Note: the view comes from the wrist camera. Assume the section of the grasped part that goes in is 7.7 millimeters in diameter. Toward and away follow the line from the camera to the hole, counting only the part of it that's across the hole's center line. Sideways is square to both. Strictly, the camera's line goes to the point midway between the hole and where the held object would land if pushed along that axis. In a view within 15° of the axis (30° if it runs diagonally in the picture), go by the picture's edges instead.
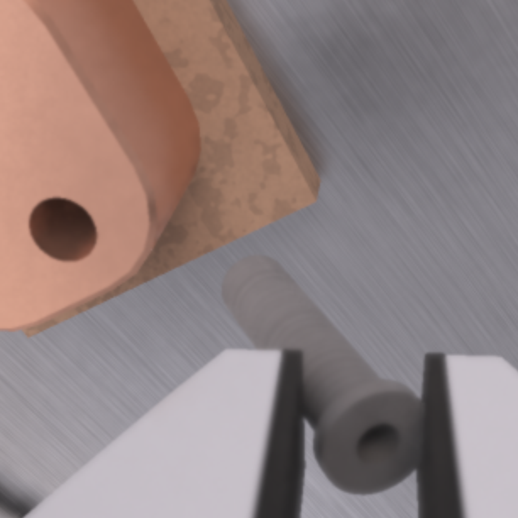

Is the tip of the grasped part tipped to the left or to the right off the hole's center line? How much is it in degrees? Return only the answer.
21 degrees left

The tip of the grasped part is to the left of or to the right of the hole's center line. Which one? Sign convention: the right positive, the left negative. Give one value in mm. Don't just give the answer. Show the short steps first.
Tip at (254, 287), hole at (63, 230)
Gap along the axis ≈ 8.4 mm
Pushed straight in, it lands at (263, 258)
Its miss has a component of 189.3 px to the right
Scale that way ≈ 8.73 px/mm
Offset = 189.3 / 8.73 = 21.7 mm
=> 21.7
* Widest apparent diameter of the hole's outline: 73 px
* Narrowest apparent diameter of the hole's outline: 59 px
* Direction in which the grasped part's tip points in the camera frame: [-0.41, -0.51, 0.76]
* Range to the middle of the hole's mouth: 12.0 cm
